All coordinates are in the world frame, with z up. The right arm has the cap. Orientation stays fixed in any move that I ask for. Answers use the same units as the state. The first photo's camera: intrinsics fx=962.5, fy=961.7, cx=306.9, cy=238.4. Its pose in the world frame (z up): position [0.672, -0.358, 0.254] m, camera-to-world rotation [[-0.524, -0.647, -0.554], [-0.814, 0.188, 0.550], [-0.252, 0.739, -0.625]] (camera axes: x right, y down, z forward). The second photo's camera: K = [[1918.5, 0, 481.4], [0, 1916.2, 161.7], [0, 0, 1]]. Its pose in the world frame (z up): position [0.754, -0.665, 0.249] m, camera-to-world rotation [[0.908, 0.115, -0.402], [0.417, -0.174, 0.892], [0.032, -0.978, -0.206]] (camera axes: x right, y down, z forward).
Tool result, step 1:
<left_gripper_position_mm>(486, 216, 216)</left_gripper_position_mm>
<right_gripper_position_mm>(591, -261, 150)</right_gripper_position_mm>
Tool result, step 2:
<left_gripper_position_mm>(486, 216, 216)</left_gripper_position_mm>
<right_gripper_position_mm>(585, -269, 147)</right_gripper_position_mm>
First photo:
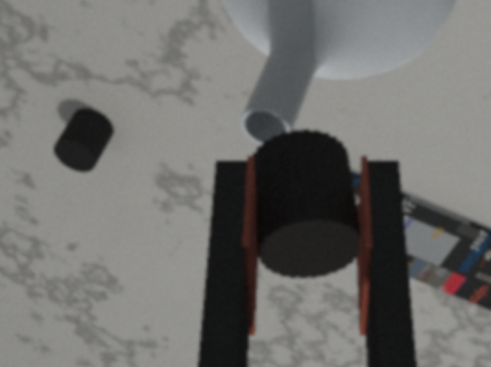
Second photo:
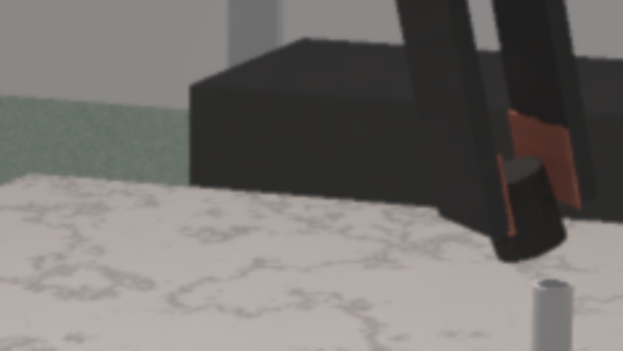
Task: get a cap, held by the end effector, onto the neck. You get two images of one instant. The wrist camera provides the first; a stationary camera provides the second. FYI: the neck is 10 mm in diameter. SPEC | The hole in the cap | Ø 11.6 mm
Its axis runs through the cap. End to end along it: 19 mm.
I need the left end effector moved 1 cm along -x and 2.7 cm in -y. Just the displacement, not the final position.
(-10, -27, 0)
